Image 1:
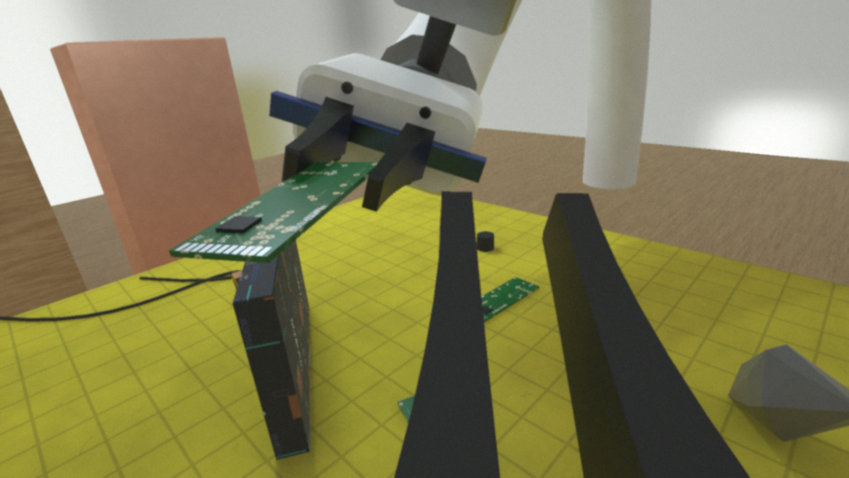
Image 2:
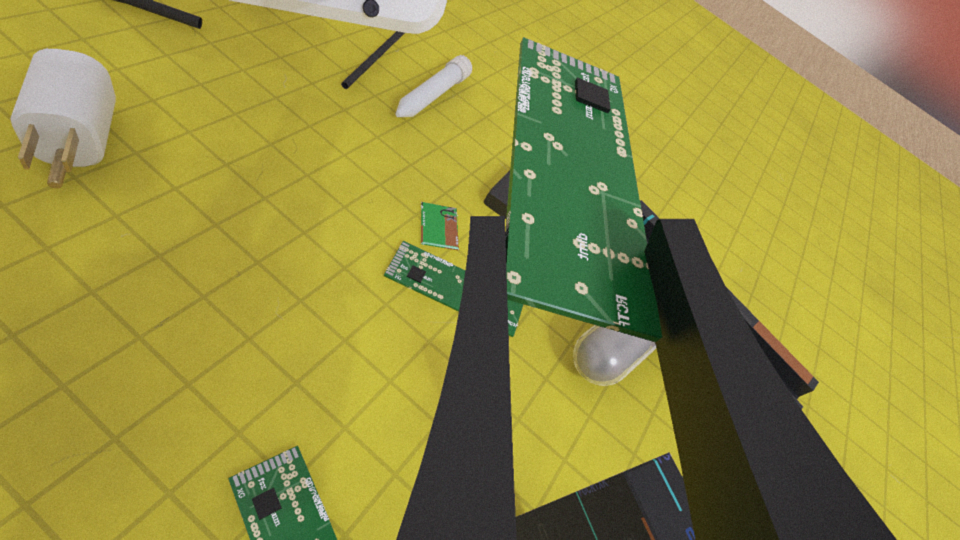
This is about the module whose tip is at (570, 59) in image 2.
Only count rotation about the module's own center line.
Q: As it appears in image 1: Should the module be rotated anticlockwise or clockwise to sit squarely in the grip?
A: Clockwise

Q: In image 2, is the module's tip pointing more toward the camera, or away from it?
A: Away
